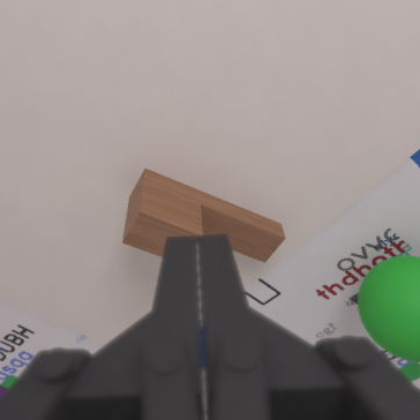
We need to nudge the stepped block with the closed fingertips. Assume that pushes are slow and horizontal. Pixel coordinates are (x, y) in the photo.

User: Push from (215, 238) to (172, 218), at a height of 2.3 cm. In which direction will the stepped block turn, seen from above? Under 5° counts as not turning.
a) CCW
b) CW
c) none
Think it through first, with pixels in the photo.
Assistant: In the photo, it goes mostly left.
The center of mass is at (189, 219). Projected to the push's height, it's at (189, 226).
The push's line passes through the center of mass.
Pushing left, through the center of mass, slides it with almost no turn.
Answer: c
